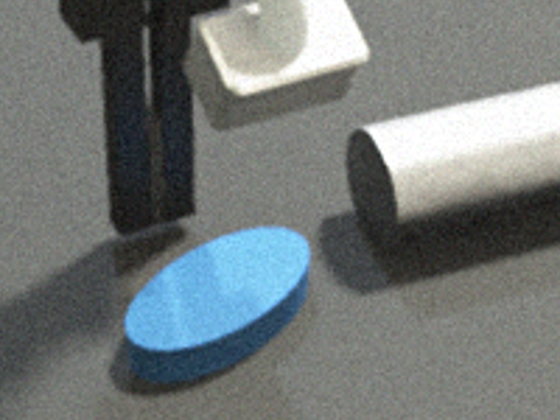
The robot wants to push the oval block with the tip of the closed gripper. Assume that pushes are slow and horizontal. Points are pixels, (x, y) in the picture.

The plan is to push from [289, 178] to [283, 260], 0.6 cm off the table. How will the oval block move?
It slides, and turns clockwise by about 10° (seen from above).
